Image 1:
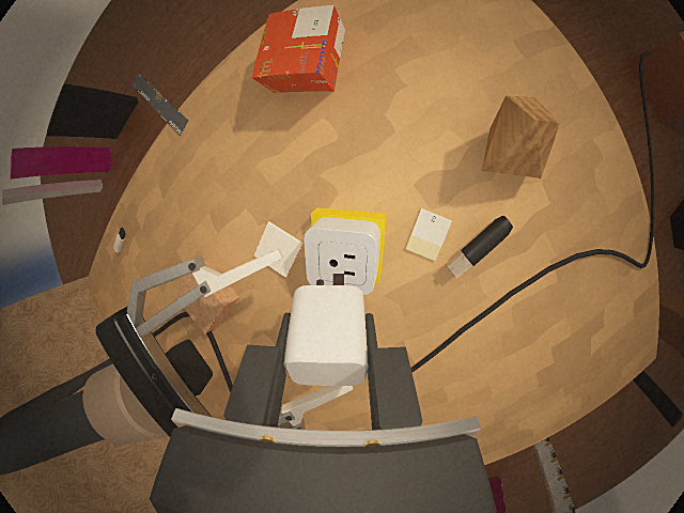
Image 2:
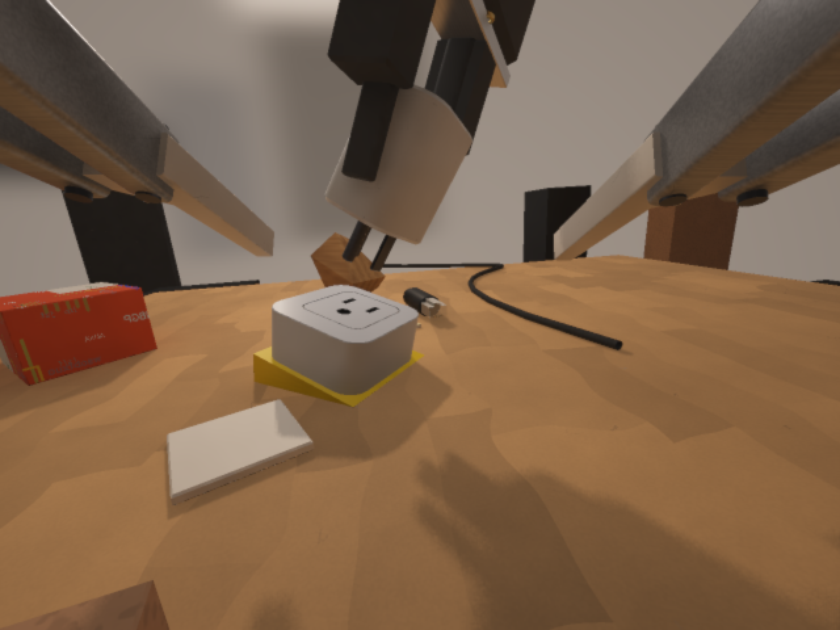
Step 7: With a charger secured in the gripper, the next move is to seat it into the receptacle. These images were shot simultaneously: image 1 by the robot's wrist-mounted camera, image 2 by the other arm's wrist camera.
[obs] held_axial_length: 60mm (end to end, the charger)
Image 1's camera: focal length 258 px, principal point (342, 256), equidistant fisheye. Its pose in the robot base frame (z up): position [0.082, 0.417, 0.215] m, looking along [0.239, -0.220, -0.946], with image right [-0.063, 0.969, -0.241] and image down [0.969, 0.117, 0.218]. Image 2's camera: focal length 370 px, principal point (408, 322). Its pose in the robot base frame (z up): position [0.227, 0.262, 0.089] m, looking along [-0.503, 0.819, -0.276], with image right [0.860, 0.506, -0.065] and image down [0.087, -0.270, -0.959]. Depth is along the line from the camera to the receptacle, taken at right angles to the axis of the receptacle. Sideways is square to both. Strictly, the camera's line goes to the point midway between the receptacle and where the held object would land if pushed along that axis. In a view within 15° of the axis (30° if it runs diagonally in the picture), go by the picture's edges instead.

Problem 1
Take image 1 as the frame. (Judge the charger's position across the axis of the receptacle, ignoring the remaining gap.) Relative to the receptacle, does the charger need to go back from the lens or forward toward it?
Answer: Forward toward the lens, 1.5 mm.

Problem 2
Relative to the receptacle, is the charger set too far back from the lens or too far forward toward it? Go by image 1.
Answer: Too far back from the lens, 1.5 mm.

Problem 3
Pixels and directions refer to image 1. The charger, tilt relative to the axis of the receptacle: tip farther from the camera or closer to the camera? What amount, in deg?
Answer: Closer, 6 deg

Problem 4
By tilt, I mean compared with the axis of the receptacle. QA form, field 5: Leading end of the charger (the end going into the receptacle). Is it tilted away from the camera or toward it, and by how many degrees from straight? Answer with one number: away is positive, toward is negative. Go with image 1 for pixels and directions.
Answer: -6°

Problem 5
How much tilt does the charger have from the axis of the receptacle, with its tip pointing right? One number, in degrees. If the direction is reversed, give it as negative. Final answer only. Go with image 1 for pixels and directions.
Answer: -18

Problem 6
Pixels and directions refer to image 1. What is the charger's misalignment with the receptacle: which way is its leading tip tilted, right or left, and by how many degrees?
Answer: Left, 18 degrees

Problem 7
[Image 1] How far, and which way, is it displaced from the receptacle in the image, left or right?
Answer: 1.7 mm left

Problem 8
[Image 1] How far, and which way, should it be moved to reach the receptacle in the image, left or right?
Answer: 1.7 mm right
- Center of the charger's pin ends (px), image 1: (330, 281)
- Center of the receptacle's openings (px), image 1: (342, 264)
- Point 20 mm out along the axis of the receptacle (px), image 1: (333, 280)
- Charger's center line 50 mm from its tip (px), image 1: (326, 356)
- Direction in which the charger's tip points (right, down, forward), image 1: [0.00, -0.66, 0.75]
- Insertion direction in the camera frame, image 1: [0.25, -0.46, 0.85]
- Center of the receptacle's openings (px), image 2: (353, 308)
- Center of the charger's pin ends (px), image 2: (355, 261)
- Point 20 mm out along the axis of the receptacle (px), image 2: (357, 261)
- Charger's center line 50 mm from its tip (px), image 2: (414, 136)
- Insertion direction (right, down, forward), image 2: [-0.15, 0.91, 0.39]
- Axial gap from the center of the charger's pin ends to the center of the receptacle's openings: 20.6 mm
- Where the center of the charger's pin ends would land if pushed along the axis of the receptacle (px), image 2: (351, 309)
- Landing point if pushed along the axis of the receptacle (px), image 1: (338, 264)
